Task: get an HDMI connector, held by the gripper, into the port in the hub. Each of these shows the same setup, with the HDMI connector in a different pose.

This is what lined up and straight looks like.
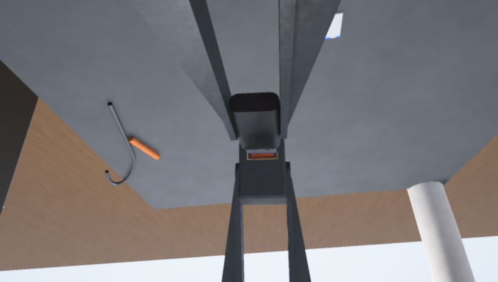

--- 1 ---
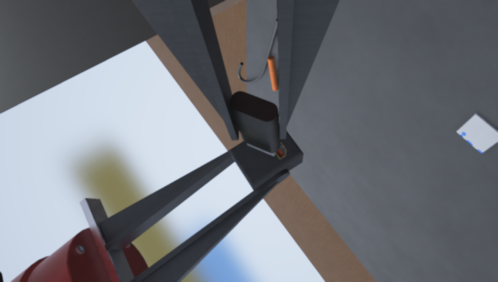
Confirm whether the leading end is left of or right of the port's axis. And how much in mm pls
left, 6.8 mm
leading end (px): [262, 146]
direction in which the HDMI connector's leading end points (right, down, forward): [0.11, 0.32, 0.94]

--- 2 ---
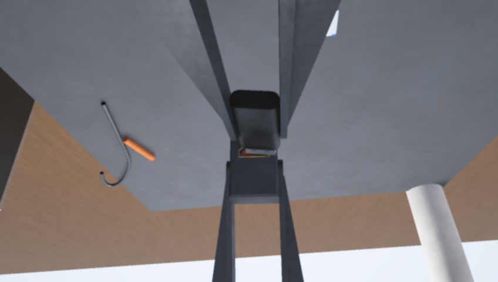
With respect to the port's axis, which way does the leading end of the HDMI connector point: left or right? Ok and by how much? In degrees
0°
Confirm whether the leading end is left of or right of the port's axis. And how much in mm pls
right, 3.6 mm
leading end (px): [261, 150]
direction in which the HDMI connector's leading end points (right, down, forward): [0.09, 0.41, 0.91]

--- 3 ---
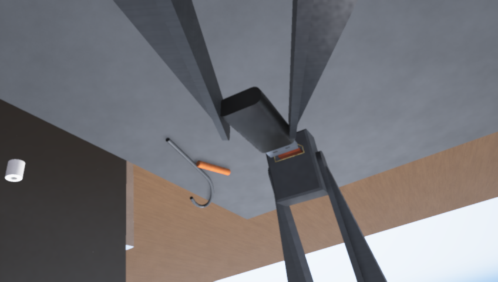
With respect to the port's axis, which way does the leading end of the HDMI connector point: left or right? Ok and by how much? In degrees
right, 1°
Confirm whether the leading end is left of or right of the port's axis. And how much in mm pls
left, 0.2 mm
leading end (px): [283, 148]
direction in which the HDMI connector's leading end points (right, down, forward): [0.44, 0.39, 0.81]

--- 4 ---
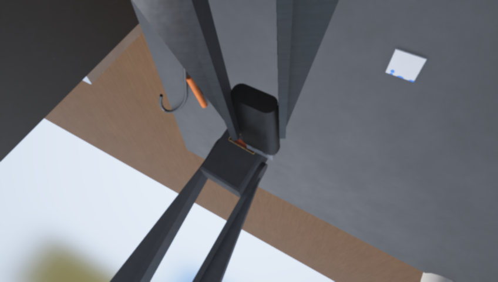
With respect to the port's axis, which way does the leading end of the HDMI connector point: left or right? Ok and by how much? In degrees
0°
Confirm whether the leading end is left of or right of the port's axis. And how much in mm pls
right, 7.8 mm
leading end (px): [262, 150]
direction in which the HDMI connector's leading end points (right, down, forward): [0.10, 0.43, 0.90]

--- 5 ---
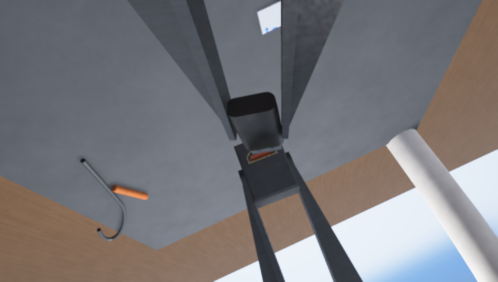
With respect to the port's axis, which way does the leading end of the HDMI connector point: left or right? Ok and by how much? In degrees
right, 2°
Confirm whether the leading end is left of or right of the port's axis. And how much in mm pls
right, 3.2 mm
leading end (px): [266, 147]
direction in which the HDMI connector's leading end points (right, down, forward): [0.17, 0.34, 0.92]

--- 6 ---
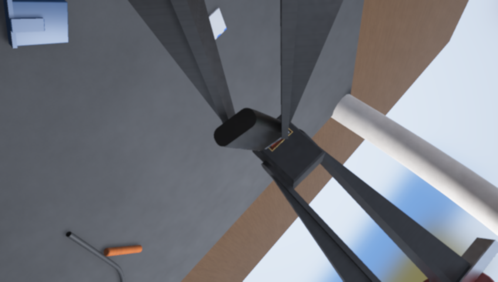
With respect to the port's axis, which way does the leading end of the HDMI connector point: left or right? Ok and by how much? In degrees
right, 18°
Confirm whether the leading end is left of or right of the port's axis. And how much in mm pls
left, 1.6 mm
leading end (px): [275, 137]
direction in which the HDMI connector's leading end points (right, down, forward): [0.39, 0.06, 0.92]

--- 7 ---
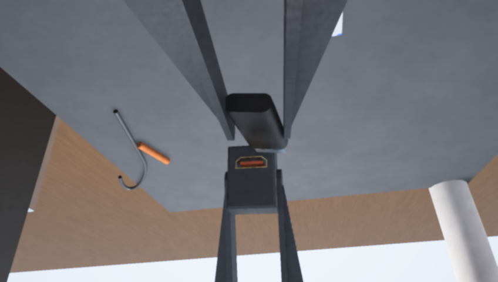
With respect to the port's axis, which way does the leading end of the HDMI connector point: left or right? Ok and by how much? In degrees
right, 5°
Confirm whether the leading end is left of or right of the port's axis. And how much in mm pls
right, 11.6 mm
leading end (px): [271, 148]
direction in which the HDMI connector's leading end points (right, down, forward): [0.25, 0.37, 0.89]
